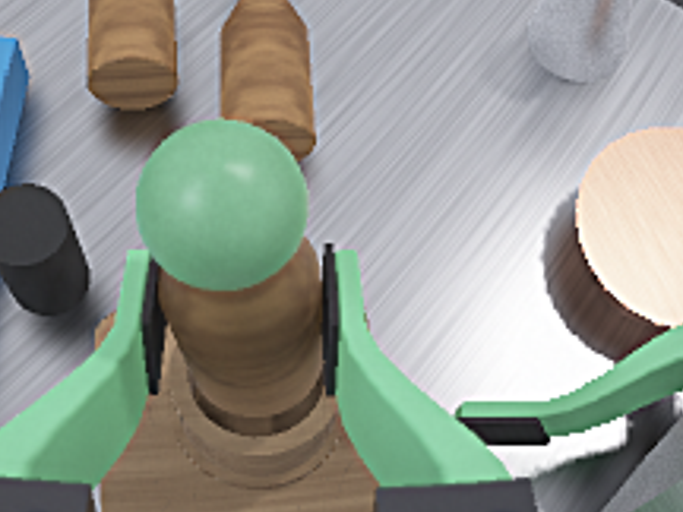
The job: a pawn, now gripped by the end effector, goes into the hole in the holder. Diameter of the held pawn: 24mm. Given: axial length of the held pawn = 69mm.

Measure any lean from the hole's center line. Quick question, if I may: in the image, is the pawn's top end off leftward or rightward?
It is off 4° leftward.

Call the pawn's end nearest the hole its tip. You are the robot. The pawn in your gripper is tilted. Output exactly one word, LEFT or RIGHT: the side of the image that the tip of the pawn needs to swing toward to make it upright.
LEFT

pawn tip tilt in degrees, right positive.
4
